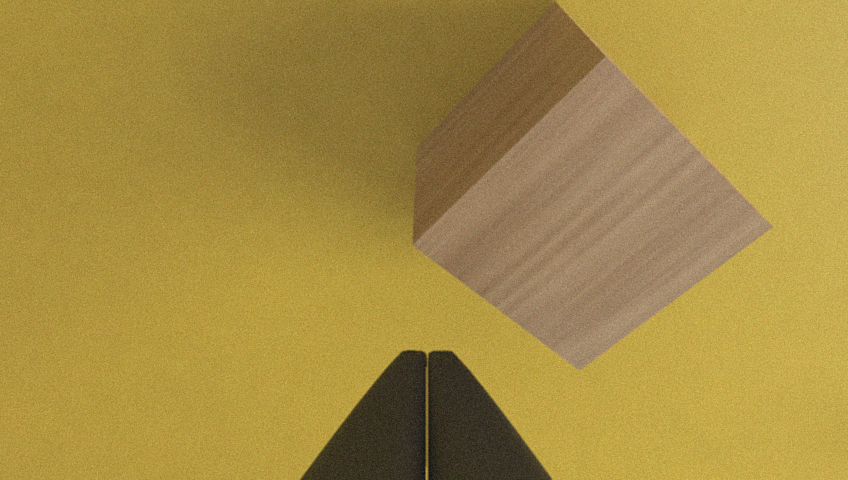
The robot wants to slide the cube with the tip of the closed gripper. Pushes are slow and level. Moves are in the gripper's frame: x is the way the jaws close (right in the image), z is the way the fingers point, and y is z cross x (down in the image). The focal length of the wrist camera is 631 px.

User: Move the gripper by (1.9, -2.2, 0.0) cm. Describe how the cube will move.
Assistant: It slides along with almost no turn.

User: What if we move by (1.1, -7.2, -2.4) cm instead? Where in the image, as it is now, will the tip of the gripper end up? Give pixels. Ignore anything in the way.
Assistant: (525, 24)
